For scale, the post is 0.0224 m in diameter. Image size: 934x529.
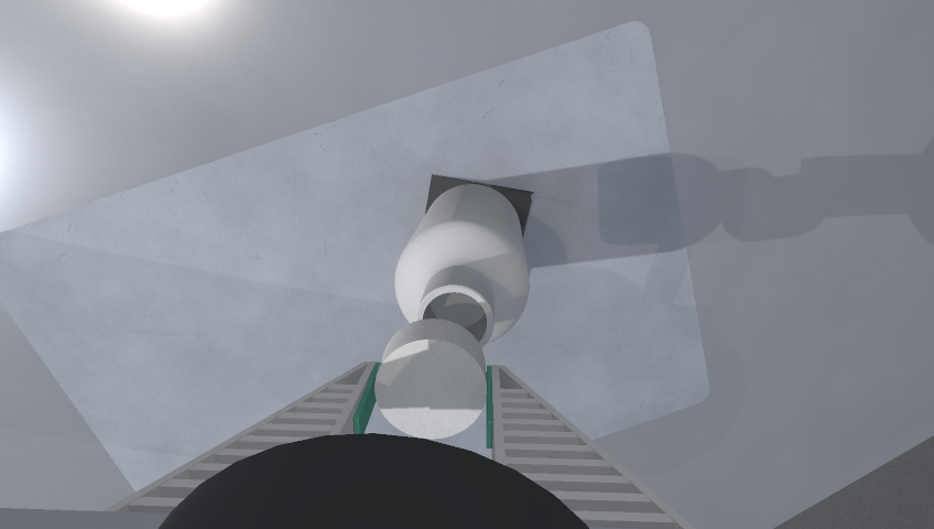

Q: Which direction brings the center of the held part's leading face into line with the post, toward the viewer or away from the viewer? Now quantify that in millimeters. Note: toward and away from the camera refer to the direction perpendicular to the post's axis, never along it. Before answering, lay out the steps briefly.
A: Leading end at [434, 365], post at [454, 322]
Gap along the axis ≈ 8.3 mm
Pushed straight on, it lands at [437, 351]
Its miss has a component of 32.0 px away from the viewer
Scale that way ≈ 3.17 px/mm
Offset = 32.0 / 3.17 = 10.1 mm
Answer: 10.1 mm toward
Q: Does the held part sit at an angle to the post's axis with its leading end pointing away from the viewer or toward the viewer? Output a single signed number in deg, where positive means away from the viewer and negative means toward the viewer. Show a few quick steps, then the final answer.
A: Leading end at [434, 365]
10 mm back along its center line: [431, 384]
If it were straight, that would be at [429, 384]
The difference has a component of 0.7 px toward the viewer
At about 3.43 px/mm, that's 0.7 / 3.43 = 0.2 mm
Its rear end leans asin(0.2 / 10) = 1° that way, so its leading end points away from the viewer
Answer: 1
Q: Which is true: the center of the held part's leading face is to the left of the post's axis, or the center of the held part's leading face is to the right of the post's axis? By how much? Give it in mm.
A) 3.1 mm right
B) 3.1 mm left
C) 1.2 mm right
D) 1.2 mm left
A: B
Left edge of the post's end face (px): [417, 314]
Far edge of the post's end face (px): [447, 355]
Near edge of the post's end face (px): [462, 287]
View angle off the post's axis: 24°
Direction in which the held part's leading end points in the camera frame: [0.00, -0.29, 0.96]
